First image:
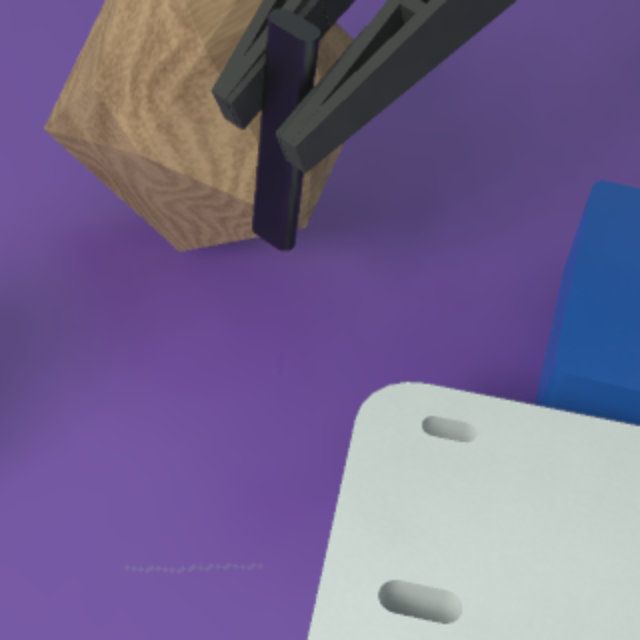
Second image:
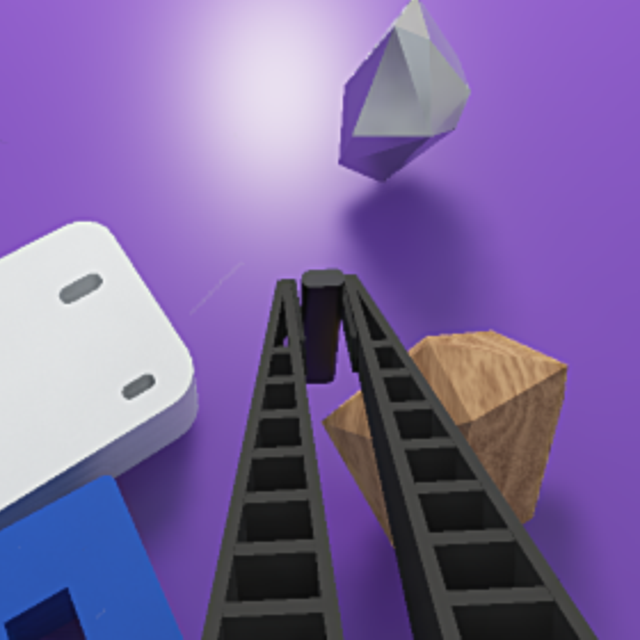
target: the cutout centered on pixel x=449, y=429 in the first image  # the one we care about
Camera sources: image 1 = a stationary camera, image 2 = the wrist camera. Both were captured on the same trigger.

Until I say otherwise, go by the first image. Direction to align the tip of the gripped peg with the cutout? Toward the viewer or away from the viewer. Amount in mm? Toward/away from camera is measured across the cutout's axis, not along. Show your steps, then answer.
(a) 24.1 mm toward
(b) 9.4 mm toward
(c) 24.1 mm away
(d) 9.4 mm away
The first image: lower end at (273, 235), cutout at (449, 429)
The second image: lower end at (316, 376), cutout at (138, 386)
Let g be the gap along the axis, d the offset away from the first image's camera, and s the offset to the right in the first image
s ≈ -31.1 mm
In the first image it looks 21.5 mm out along the axis: 0.63 g + 0.77 d + 0.09 s = 21.5
In the second image it looks -9.0 mm out along the axis: 0.44 g - 0.86 d - 0.25 s = -9.0
Solving: g = 9.1 mm, d = 24.1 mm
So: a
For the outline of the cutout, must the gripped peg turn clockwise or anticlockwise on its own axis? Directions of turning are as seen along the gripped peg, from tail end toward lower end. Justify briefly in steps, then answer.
Across its lower end, its midline runs from (254, 223) to (292, 248)
Matched to the cutout, that would run from (248, 231) to (298, 240)
So it's rolled about 30° clockwise
So: anticlockwise
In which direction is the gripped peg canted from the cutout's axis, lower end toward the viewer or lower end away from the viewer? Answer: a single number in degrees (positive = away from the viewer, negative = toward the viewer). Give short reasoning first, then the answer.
If it were straight, the gripped peg would be seen about 45° from end-on
It's seen about 45° from end-on
Its tail end leans 45 - 45 = 0°
So: 0
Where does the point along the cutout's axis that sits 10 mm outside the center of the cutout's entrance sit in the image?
(461, 386)
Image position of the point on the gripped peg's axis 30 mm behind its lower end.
(289, 77)
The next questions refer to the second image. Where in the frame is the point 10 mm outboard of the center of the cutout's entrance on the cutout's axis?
(133, 365)
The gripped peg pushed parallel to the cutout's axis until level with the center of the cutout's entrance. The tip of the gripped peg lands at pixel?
(315, 394)
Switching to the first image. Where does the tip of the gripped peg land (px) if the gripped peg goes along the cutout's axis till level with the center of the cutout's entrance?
(269, 276)
